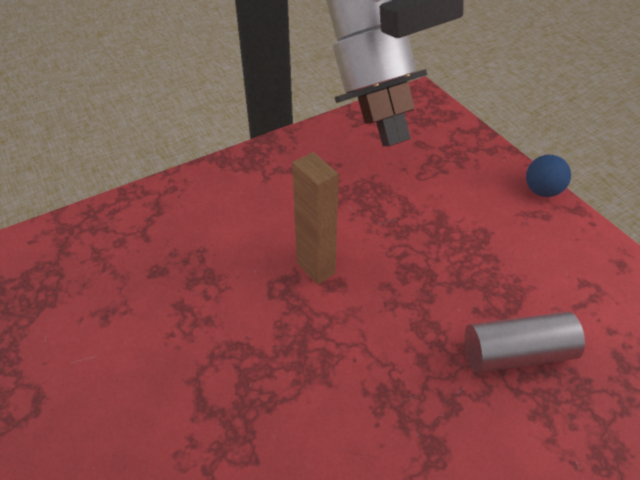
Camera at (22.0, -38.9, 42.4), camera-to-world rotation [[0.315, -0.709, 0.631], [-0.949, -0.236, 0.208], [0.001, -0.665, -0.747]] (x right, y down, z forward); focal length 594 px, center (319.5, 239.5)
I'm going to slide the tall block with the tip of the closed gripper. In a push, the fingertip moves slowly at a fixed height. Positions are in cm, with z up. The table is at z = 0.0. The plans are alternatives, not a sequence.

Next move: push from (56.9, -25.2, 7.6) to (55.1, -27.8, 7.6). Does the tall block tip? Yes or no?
Yes

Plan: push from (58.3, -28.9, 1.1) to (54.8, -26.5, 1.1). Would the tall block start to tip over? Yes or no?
No
